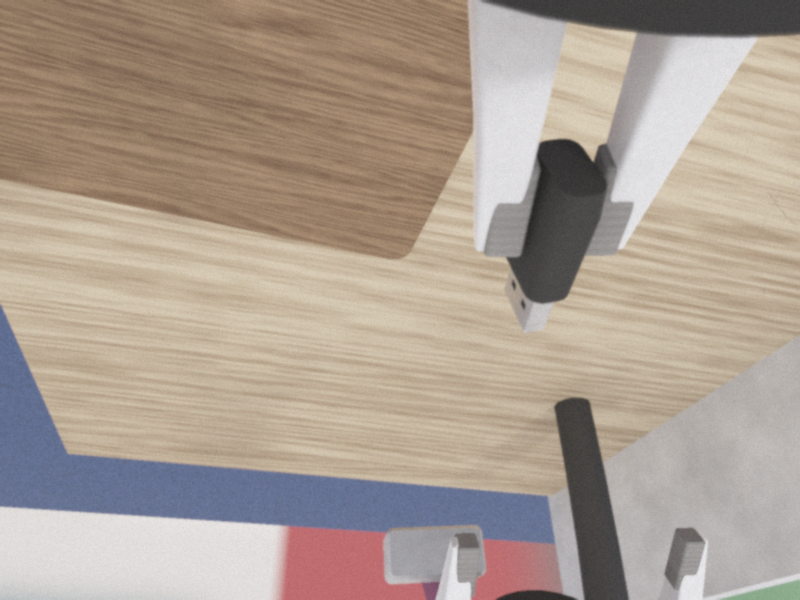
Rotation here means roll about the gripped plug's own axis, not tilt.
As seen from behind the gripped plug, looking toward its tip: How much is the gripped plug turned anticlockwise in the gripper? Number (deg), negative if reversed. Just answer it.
13
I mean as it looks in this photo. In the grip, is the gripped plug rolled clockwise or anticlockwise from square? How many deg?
13° anticlockwise
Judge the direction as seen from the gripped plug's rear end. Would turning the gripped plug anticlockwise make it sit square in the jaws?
no
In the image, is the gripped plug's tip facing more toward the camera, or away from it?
away
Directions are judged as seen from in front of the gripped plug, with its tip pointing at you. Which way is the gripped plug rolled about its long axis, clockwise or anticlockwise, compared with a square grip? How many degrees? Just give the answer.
13° clockwise
